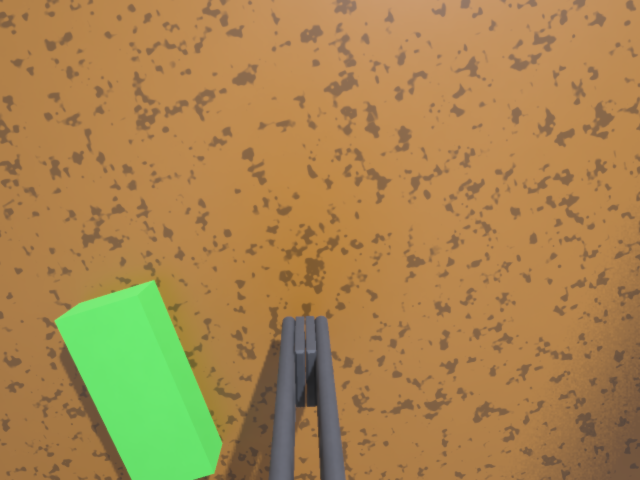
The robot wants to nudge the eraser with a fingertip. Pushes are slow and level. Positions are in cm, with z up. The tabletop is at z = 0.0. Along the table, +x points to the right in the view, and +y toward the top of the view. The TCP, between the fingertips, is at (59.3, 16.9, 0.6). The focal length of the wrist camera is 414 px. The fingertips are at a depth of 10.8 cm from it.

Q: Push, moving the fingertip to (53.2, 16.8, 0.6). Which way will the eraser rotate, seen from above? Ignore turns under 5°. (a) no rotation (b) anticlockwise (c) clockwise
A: b

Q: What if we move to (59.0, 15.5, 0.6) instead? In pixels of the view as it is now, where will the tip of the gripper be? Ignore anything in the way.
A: (293, 392)
